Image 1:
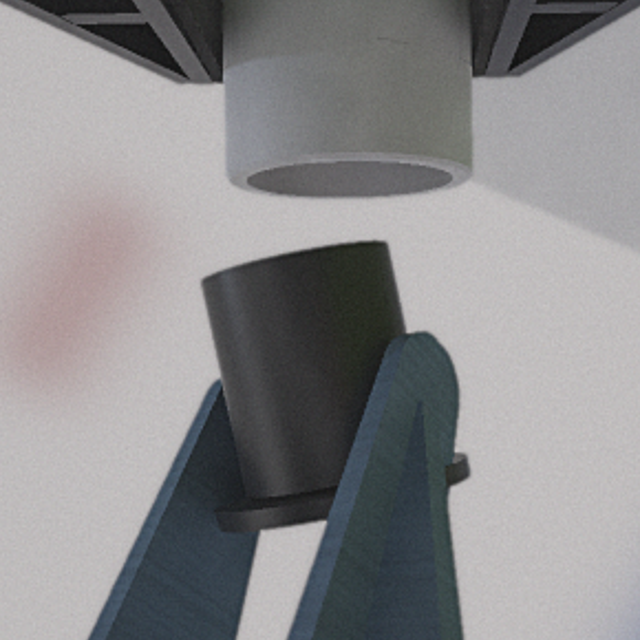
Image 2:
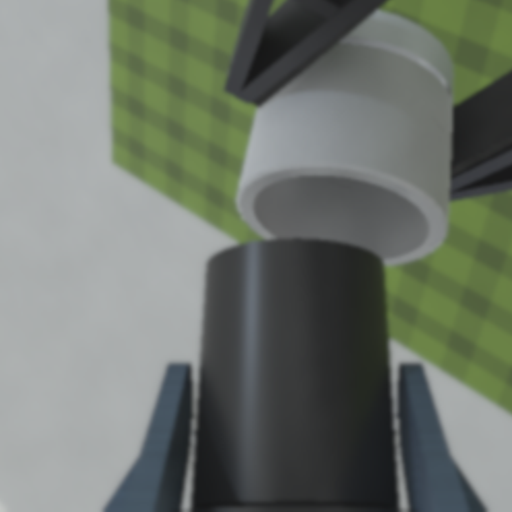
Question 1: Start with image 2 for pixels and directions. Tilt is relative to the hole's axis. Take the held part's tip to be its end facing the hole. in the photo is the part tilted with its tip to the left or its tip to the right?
left

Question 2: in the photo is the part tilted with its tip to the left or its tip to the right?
left

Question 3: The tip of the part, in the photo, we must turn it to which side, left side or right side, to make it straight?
right

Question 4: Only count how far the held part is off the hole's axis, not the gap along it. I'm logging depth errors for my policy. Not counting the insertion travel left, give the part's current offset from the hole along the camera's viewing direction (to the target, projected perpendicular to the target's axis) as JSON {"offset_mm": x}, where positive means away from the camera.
{"offset_mm": -4.1}

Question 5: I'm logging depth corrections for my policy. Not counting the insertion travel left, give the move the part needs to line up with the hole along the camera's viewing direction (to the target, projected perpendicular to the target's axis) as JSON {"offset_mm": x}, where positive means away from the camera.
{"offset_mm": 4.1}

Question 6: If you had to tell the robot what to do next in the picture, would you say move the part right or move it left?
I'd say move it right.

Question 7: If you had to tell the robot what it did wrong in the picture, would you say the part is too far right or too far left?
I'd say it's too far left.

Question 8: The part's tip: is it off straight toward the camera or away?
Toward, by 6°.

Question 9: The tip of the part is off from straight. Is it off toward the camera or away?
toward

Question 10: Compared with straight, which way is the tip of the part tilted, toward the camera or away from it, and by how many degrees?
Toward the camera, 6°
